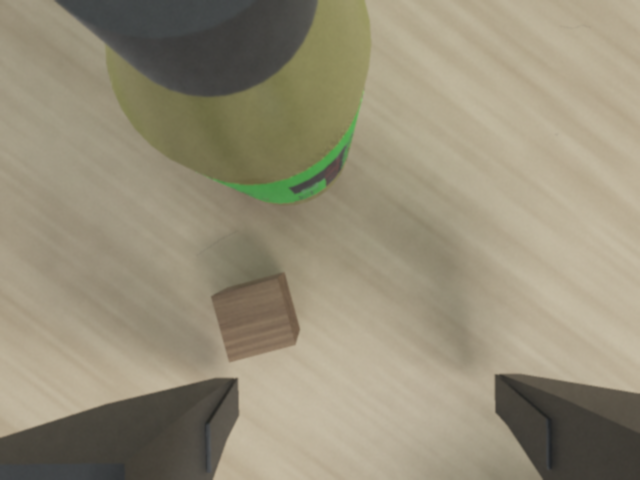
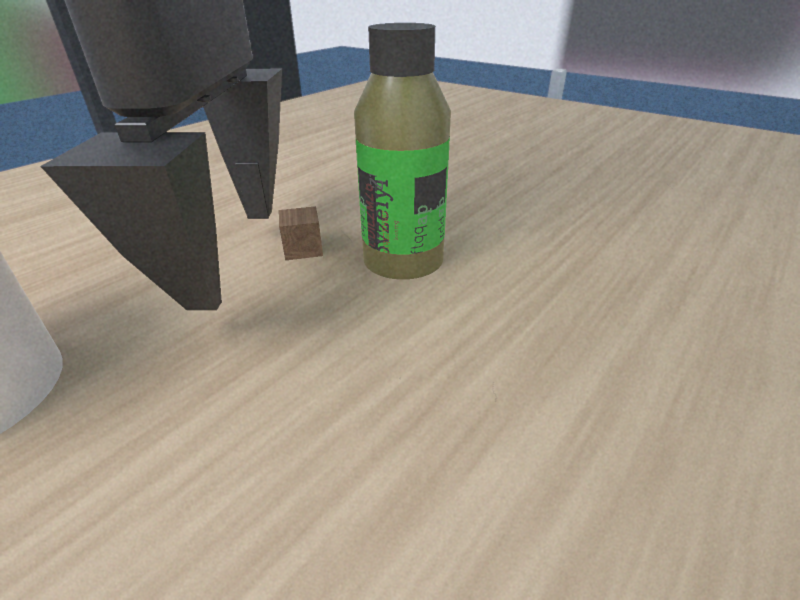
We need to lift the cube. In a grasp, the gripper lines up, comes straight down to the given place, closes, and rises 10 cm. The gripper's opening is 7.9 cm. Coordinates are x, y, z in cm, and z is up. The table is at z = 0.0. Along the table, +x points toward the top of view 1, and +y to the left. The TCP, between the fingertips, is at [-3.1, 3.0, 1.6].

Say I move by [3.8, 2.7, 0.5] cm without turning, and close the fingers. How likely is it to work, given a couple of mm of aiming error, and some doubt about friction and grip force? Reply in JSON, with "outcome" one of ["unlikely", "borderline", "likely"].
{"outcome": "borderline"}
